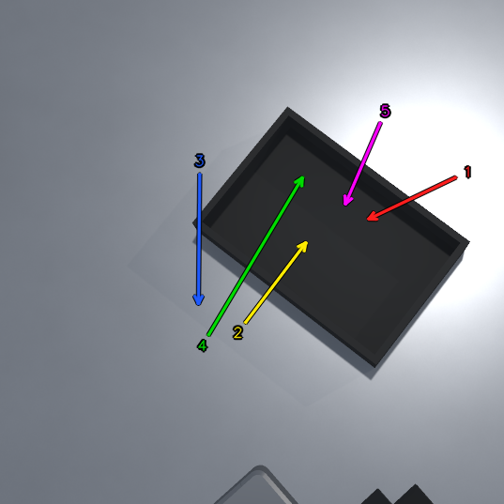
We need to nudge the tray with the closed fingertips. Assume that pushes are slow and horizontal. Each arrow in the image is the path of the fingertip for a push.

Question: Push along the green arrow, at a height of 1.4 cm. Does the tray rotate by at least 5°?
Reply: Yes.
